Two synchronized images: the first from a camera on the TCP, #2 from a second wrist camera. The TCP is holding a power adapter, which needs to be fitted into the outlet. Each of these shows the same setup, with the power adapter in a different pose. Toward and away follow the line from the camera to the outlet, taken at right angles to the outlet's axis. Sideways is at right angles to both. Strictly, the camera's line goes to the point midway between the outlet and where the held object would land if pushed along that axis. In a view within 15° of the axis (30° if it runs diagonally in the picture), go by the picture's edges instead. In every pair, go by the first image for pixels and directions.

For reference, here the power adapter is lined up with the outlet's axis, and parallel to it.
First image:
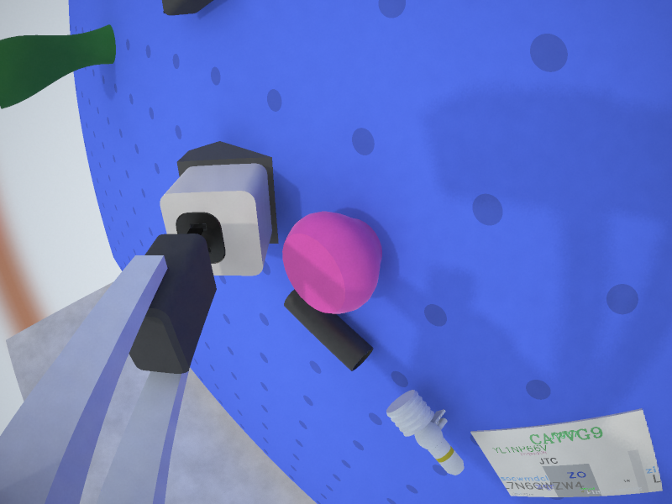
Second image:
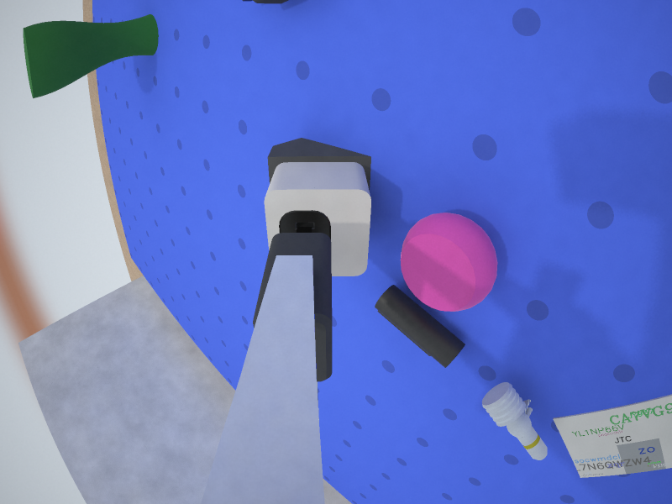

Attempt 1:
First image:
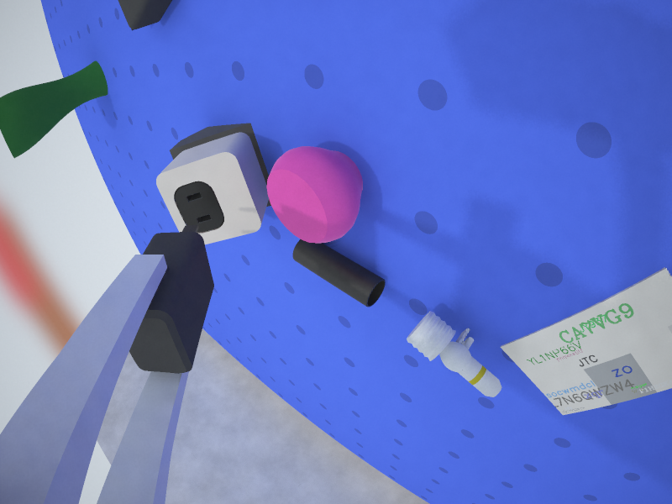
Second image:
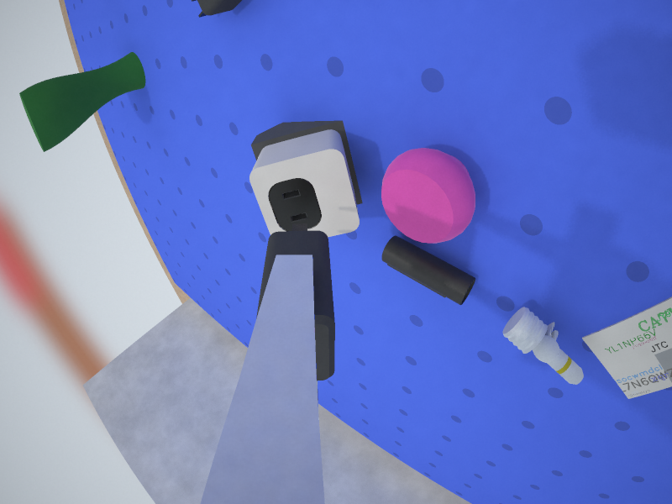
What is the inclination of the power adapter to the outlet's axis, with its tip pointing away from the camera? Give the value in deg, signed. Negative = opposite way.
0
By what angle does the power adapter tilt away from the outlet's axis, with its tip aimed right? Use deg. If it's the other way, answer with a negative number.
-2
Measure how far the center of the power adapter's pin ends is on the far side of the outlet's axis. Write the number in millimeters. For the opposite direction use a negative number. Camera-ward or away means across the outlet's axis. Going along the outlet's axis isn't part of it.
1.4
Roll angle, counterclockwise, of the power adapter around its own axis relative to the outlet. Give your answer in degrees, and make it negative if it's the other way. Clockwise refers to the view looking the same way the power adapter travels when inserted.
-14
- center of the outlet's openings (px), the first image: [198, 208]
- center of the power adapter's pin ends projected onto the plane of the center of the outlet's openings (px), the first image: [207, 215]
